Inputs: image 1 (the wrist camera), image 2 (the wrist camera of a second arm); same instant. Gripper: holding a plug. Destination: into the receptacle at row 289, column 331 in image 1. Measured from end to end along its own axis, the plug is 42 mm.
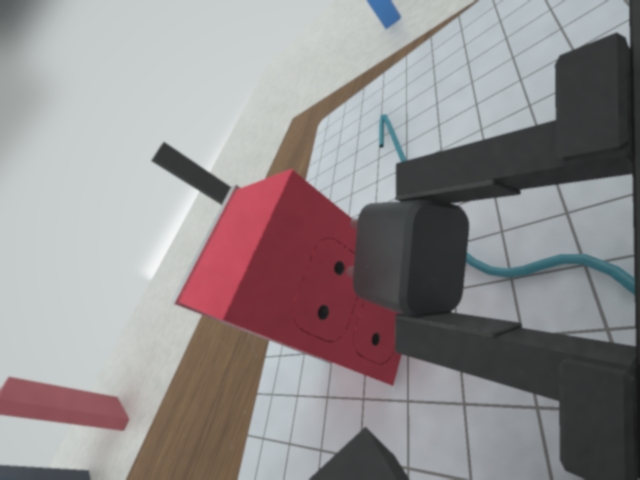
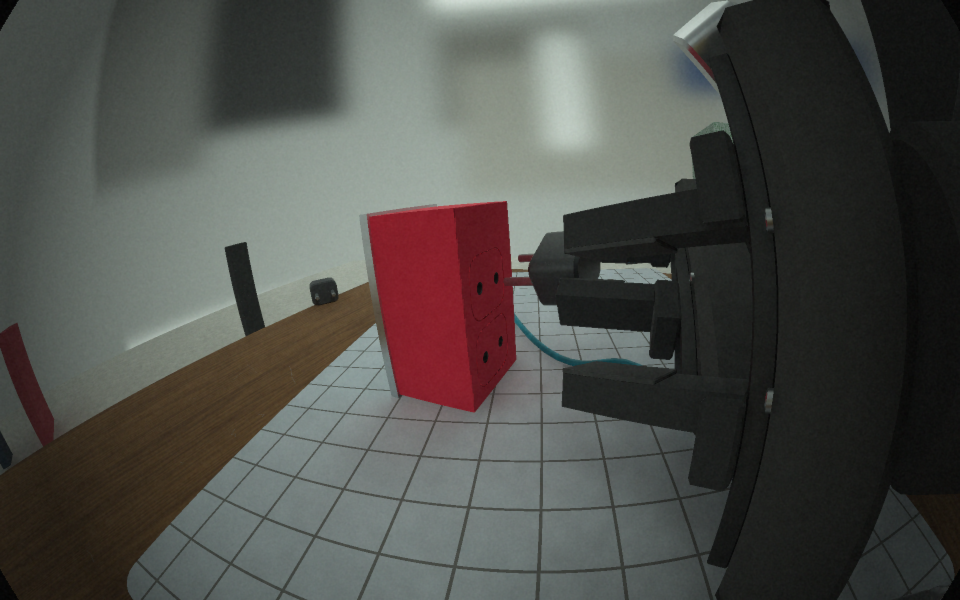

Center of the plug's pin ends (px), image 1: (352, 247)
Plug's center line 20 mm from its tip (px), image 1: (386, 252)
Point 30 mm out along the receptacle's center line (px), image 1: (393, 298)
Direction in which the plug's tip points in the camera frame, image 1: [-0.49, -0.09, 0.87]
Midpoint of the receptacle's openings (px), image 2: (488, 282)
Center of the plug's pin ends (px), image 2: (512, 269)
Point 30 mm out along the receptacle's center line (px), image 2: (549, 285)
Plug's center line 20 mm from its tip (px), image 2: (547, 268)
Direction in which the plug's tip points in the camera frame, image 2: [-0.80, -0.01, 0.60]
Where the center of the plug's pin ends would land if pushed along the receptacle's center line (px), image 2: (502, 269)
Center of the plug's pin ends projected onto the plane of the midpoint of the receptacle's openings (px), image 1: (341, 247)
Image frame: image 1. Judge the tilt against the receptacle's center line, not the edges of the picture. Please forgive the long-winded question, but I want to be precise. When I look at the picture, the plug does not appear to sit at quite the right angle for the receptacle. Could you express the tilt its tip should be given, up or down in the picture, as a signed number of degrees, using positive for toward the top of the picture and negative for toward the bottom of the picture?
-7°
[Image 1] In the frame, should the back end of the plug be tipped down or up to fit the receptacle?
up
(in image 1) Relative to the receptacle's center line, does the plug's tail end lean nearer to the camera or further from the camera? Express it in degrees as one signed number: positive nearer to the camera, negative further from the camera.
+9
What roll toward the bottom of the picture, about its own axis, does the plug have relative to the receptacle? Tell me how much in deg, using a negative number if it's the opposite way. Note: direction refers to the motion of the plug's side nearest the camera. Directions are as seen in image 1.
+26
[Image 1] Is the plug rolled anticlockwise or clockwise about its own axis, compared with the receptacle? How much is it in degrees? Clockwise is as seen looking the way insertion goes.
26° anticlockwise
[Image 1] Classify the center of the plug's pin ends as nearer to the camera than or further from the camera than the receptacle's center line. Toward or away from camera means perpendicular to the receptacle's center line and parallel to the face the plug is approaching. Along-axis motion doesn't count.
Further
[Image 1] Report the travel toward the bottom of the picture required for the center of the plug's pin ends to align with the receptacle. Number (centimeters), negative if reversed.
+1.7
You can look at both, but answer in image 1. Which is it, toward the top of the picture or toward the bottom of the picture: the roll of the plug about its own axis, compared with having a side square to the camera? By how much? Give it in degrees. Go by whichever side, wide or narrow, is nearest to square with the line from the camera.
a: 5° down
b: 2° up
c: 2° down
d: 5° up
a
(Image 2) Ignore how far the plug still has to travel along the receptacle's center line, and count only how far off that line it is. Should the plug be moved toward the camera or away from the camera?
toward the camera
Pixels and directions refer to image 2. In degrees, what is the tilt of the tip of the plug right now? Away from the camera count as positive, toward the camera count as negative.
+11°
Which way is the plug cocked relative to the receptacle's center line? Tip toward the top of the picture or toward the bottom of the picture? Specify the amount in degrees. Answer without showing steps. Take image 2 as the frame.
3° down
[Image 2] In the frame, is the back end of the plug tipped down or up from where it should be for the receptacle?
up
